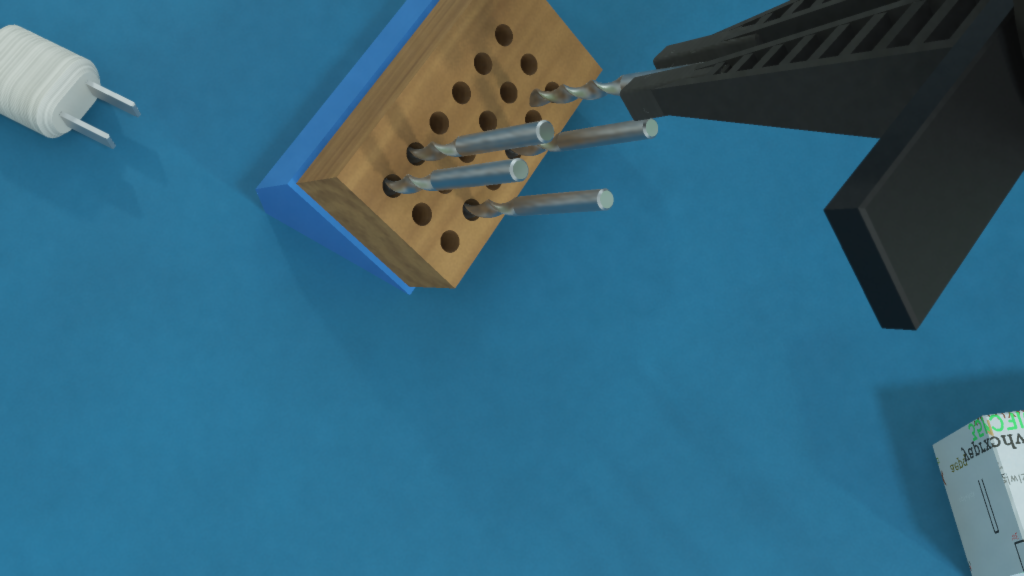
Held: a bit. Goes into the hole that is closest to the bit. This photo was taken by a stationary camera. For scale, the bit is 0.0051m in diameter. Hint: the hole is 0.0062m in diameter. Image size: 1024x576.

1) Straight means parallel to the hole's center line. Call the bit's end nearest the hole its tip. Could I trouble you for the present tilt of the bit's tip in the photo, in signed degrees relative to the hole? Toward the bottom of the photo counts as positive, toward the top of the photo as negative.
-2°
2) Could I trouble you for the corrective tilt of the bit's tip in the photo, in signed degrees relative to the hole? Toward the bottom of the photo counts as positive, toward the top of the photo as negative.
+2°
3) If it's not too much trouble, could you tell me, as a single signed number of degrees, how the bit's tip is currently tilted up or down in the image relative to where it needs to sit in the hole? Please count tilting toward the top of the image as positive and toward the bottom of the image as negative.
+2°
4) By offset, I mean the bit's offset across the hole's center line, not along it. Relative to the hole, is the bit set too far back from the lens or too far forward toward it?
Too far back from the lens, 1.4 mm.
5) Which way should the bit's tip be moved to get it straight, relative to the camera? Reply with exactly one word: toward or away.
toward
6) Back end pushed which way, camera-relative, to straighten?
Away from the camera.
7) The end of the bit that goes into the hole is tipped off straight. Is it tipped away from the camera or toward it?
away
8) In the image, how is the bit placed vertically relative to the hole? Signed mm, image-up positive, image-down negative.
-2.9 mm
